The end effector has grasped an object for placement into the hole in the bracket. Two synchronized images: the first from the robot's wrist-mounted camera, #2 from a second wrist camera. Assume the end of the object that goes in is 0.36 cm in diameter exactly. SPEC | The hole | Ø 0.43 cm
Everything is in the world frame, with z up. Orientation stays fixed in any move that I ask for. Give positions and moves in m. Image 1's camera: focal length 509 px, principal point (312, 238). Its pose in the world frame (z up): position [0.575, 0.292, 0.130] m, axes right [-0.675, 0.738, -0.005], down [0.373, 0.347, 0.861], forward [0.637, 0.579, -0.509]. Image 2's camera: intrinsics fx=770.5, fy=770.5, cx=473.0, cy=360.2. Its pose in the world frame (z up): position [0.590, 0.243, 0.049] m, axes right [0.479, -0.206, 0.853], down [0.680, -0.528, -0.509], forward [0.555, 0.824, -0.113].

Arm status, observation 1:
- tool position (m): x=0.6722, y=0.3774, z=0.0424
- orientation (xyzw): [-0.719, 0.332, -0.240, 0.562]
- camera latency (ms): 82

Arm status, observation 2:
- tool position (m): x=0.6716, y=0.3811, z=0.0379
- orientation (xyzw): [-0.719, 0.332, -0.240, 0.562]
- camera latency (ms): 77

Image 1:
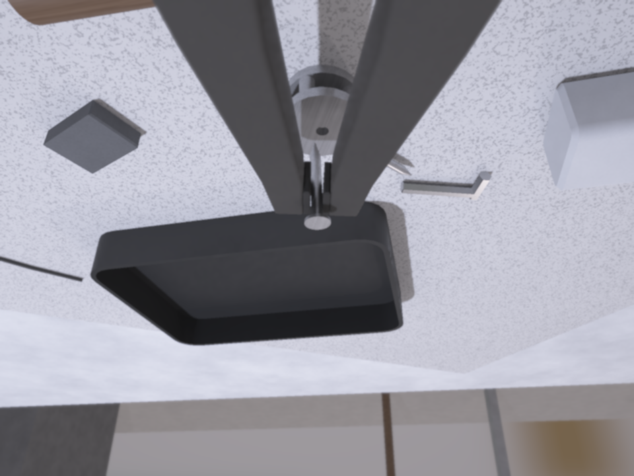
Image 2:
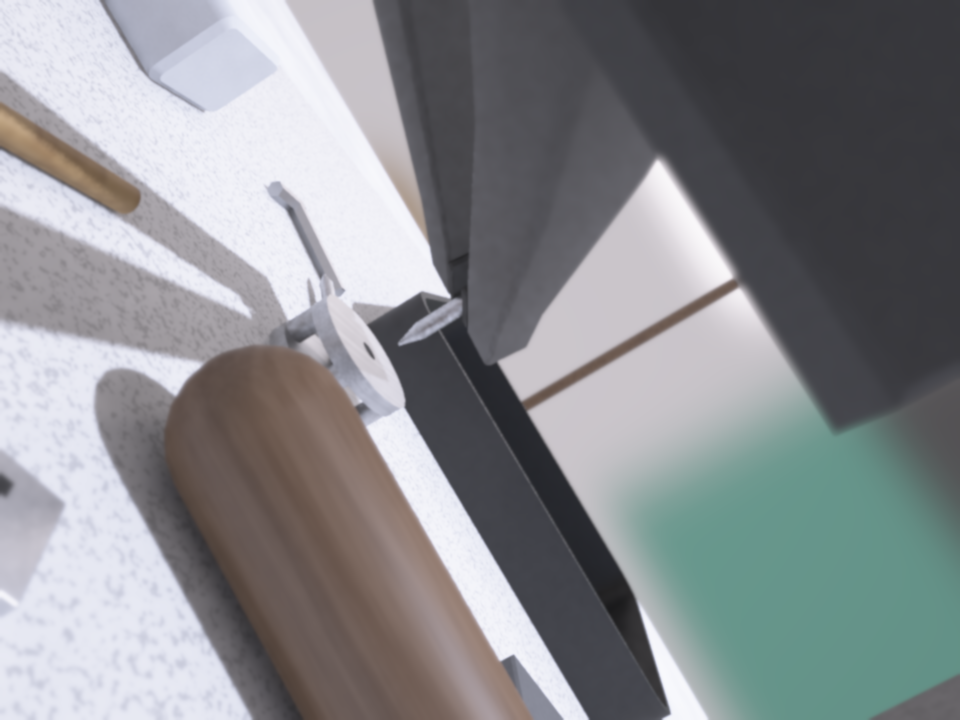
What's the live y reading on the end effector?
0.3811 m
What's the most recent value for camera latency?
77 ms
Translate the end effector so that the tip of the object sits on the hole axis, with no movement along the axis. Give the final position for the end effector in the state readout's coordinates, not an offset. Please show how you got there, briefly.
Now at x=0.6716, y=0.3811, z=0.0379
Move by x=-0.0008, y=0.0026, z=0.0000
x: 0.6716 - 0.0008 = 0.6708
y: 0.3811 + 0.0026 = 0.3837
z: 0.0379 + 0.0000 = 0.0379
Answer: x=0.6708, y=0.3837, z=0.0379
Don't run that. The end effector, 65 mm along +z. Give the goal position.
x=0.6716, y=0.3811, z=0.1029
